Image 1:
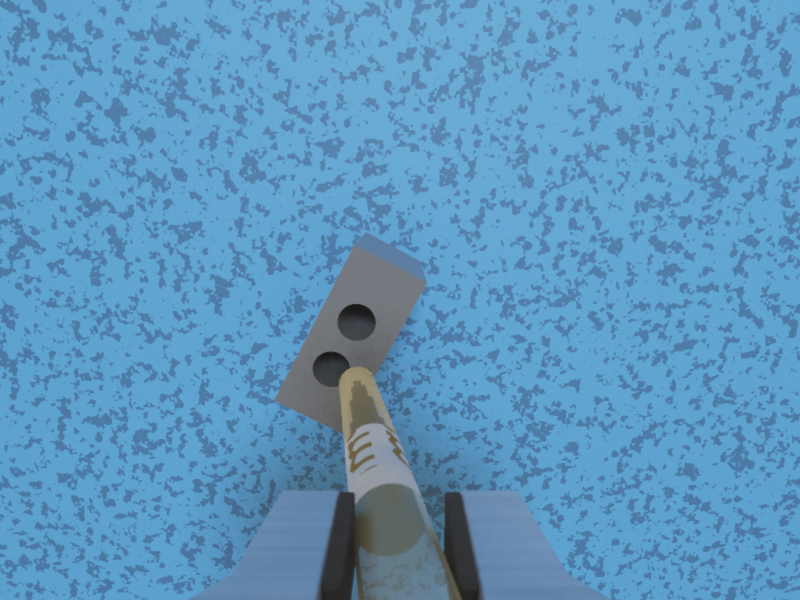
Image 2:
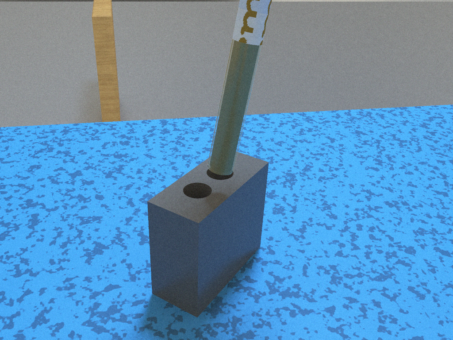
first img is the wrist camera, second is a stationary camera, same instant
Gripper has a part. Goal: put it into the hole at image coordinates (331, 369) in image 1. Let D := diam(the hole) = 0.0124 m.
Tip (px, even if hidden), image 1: [357, 383]
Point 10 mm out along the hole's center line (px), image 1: [327, 380]
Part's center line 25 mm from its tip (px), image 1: [363, 408]
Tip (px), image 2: [220, 169]
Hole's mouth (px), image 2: [197, 190]
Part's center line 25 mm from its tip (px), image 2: [232, 113]
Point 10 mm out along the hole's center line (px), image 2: [197, 170]
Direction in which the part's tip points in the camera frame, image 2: [-0.19, 0.90, 0.40]
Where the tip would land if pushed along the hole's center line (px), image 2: [219, 192]
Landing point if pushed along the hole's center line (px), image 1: [360, 370]
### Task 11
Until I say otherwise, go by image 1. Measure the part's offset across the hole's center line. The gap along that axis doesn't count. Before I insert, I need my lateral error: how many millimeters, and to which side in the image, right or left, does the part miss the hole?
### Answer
9.1 mm, right
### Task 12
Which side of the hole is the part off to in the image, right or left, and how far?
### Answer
Right, 9.1 mm
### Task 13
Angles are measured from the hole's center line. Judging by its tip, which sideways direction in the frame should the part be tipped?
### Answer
Right
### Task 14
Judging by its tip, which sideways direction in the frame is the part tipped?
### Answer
Left
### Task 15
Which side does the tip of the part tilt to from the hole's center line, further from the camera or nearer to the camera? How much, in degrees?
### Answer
9.2° further
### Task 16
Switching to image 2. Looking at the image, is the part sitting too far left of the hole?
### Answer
No
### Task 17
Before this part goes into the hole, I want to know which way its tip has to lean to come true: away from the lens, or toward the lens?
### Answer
Away from the lens
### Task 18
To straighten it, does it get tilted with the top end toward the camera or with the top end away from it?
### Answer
Top toward
